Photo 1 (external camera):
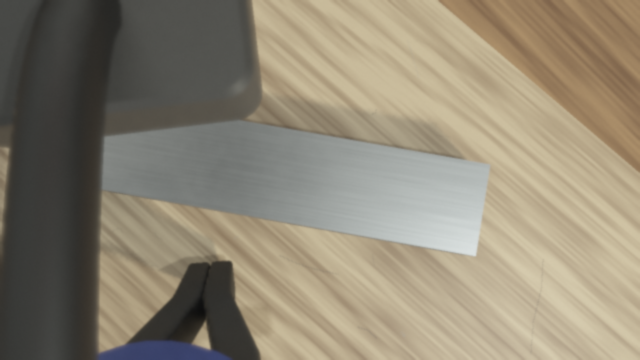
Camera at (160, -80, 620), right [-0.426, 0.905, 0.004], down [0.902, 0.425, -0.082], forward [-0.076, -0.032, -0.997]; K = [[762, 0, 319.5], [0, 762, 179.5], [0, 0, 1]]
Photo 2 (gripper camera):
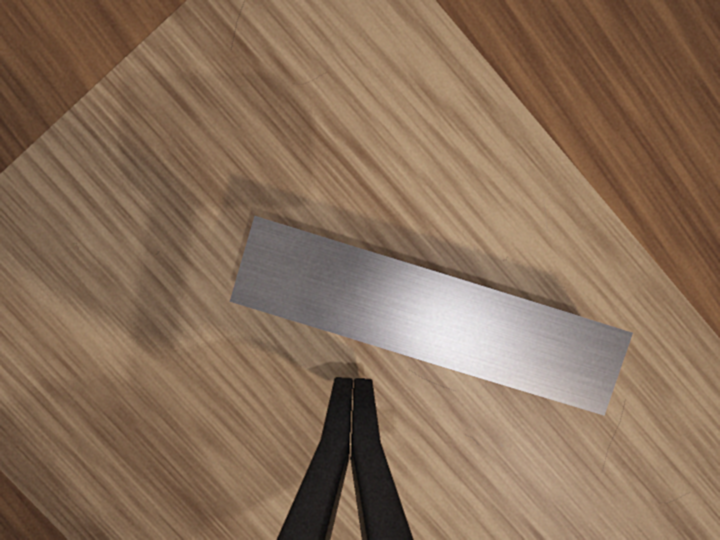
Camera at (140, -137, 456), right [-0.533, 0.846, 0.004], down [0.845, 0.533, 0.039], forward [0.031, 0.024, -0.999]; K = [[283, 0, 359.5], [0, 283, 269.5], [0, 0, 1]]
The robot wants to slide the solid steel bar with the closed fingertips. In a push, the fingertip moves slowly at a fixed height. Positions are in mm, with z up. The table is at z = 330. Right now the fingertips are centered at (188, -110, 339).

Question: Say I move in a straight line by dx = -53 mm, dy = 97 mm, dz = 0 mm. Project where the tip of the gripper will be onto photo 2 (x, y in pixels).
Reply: (612, 405)

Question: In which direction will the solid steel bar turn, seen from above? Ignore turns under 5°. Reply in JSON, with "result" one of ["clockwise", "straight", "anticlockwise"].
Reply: {"result": "straight"}

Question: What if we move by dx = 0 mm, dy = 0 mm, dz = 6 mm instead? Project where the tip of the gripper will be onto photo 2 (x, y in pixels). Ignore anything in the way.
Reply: (352, 396)
